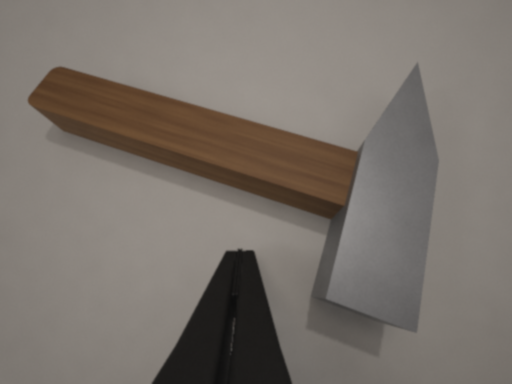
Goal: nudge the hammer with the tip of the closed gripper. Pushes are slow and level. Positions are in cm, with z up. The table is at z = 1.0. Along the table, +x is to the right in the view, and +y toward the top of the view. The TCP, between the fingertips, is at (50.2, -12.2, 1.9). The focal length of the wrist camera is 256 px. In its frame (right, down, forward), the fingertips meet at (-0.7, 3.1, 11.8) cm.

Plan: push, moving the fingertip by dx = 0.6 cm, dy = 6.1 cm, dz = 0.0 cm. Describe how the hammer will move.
It slides, and turns clockwise by about 25° (seen from above).

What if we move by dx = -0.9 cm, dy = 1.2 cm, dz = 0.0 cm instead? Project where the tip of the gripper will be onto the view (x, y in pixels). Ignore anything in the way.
(223, 233)

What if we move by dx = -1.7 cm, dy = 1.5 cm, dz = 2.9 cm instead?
(190, 209)
